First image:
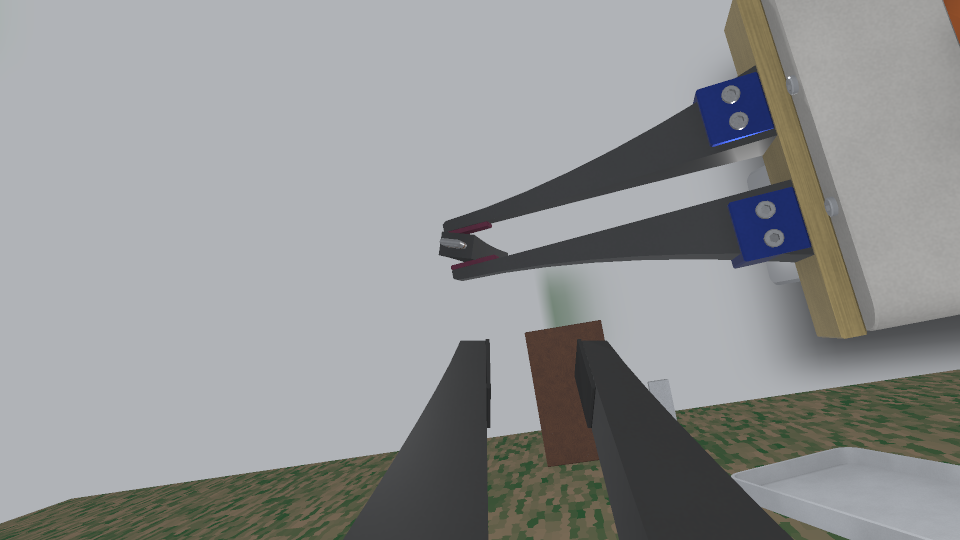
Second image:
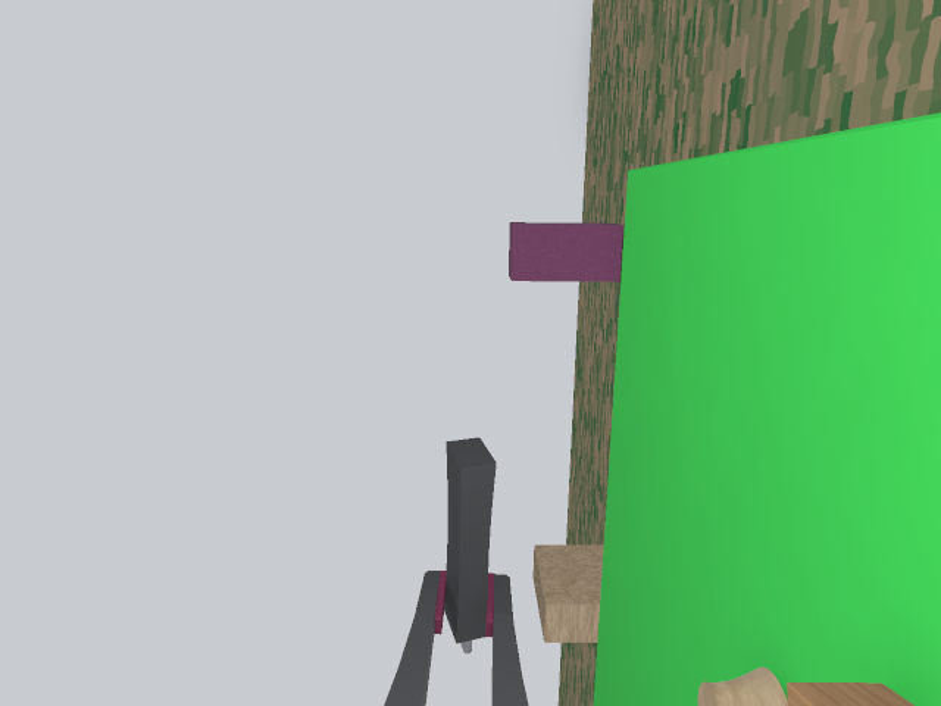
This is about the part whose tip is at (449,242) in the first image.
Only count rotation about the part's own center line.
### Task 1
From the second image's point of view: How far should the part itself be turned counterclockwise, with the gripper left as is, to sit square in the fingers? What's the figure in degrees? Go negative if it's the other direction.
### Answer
-20
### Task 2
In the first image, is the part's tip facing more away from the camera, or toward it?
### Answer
Toward
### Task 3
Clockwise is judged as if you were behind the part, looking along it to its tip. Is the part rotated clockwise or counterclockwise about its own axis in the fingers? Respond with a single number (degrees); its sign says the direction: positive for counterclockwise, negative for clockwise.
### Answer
20
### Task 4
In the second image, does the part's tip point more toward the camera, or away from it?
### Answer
Away
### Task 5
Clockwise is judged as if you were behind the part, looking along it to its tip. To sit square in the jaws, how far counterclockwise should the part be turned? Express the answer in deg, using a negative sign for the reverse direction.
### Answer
-20
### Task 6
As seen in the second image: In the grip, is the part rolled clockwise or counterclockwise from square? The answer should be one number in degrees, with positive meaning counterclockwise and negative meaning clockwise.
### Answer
20
